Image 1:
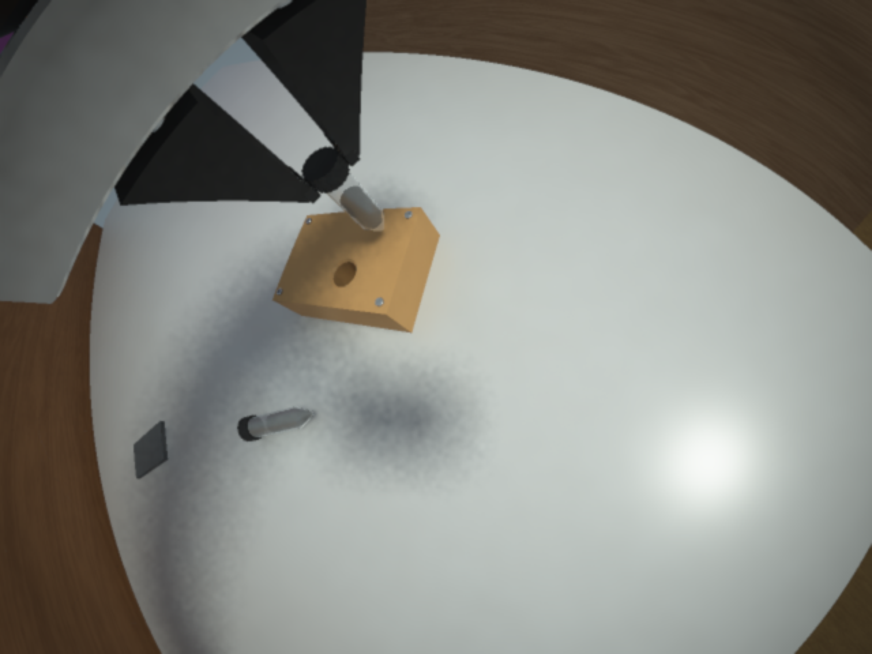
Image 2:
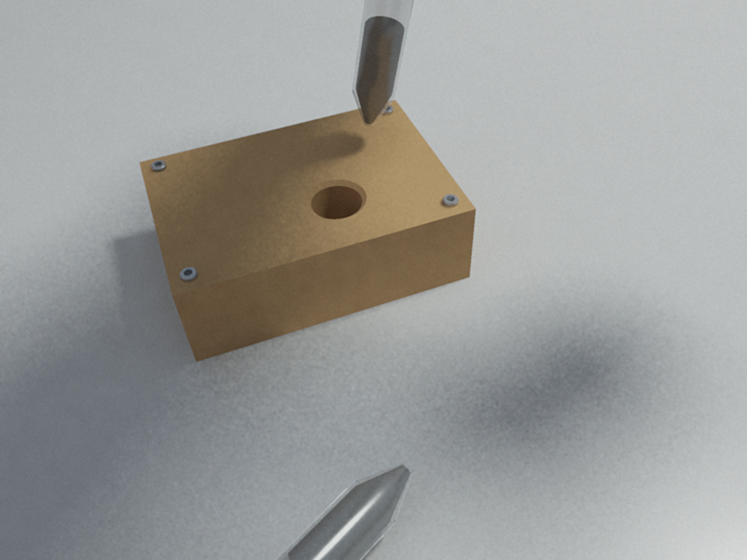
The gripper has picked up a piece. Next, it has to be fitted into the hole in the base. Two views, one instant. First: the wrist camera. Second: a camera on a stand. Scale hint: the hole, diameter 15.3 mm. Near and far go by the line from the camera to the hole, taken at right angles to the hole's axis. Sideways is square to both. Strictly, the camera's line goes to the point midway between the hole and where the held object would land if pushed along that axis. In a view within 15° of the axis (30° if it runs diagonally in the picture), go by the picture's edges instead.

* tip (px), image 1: x=381, y=228
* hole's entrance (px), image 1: x=343, y=273
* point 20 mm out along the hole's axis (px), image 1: x=320, y=255
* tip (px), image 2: x=368, y=123
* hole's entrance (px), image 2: x=336, y=198
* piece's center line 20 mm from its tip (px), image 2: x=377, y=69
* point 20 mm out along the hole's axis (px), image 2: x=330, y=142
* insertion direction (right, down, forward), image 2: [0.04, 0.68, 0.73]
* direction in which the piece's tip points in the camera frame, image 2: [-0.14, 0.63, 0.76]
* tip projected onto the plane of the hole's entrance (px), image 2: x=369, y=137
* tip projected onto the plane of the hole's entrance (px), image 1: x=386, y=233
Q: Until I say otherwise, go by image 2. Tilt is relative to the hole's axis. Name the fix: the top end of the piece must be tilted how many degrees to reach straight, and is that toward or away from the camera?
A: 4.3 degrees away from the camera
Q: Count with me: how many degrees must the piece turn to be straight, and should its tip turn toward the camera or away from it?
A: 4.3 degrees, toward the camera.
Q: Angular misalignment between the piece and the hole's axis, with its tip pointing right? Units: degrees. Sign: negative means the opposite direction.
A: -9.8
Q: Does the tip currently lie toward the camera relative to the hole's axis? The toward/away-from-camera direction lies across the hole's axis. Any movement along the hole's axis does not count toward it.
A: no
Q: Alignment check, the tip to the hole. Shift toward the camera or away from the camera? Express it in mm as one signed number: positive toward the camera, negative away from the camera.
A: 29.3
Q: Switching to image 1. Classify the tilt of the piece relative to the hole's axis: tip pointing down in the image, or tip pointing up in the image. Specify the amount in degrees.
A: 1.7° up
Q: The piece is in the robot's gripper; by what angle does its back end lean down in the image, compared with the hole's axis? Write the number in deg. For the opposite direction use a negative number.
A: 1.7
